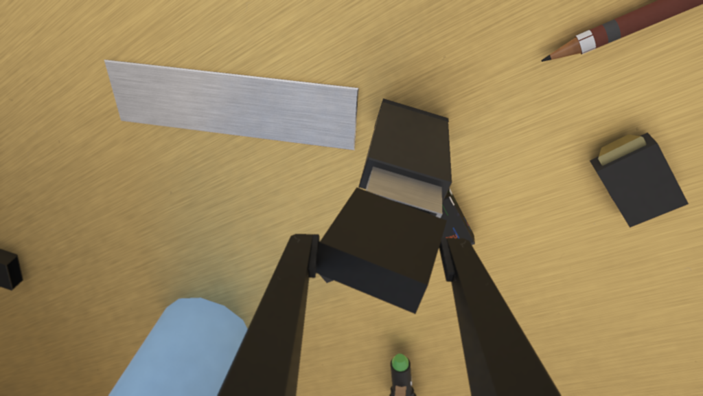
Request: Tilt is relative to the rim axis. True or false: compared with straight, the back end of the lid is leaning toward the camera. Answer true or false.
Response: true
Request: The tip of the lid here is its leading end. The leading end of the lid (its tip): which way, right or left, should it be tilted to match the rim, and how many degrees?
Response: Left, 11°
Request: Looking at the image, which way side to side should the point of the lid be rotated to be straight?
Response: Left
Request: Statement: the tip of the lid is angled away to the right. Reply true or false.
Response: true
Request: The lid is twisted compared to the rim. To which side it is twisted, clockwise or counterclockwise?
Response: Counterclockwise
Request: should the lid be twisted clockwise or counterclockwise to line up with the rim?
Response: clockwise
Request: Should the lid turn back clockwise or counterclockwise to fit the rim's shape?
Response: clockwise
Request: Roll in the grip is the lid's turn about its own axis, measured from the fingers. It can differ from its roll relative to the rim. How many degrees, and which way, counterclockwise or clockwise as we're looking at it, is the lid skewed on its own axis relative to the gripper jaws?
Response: 10 degrees clockwise
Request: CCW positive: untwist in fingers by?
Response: +10°
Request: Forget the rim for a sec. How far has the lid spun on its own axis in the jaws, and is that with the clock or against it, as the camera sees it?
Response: 10 degrees with the clock
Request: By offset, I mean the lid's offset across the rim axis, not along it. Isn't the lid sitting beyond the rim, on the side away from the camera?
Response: No
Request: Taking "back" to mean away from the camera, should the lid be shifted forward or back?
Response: back
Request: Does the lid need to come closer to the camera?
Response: No.
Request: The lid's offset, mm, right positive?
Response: -1 mm
